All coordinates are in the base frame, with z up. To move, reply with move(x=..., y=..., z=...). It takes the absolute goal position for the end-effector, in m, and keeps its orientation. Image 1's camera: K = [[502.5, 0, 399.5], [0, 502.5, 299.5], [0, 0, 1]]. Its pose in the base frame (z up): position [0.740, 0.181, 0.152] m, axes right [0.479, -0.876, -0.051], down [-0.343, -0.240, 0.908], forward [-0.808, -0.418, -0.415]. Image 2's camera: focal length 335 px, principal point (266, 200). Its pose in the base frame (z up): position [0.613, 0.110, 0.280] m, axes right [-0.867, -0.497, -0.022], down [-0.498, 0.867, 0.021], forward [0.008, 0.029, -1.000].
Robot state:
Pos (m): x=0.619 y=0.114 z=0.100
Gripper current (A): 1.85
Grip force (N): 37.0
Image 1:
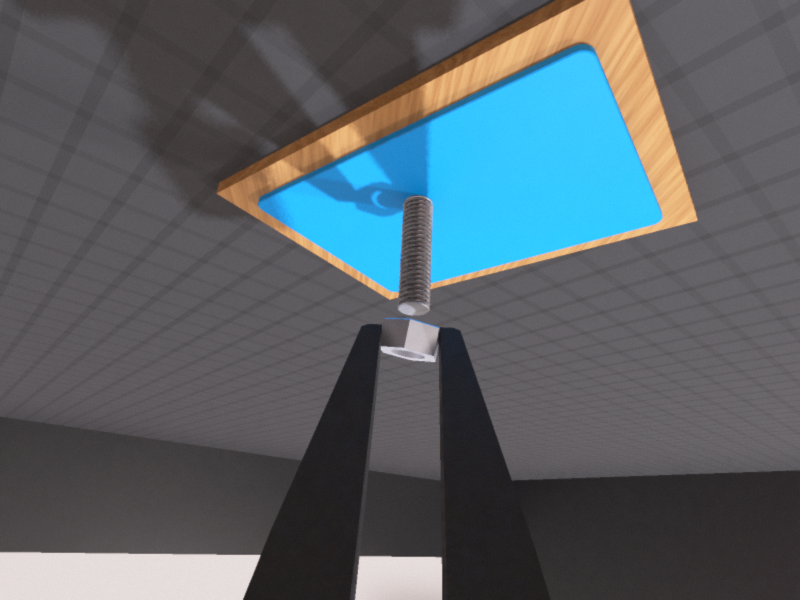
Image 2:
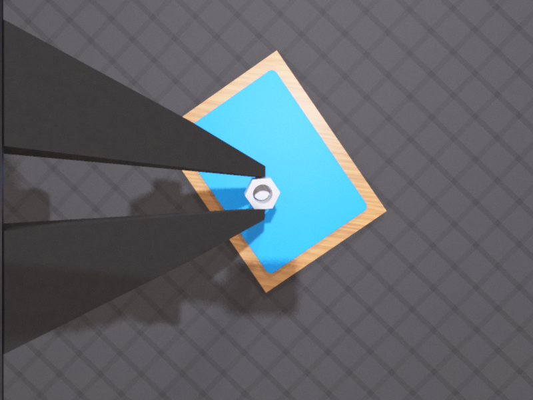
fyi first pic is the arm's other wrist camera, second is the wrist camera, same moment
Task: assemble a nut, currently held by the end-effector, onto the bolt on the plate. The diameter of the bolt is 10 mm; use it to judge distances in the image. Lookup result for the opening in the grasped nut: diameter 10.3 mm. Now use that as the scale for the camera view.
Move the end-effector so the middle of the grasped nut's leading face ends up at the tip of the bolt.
move(x=0.619, y=0.114, z=0.095)
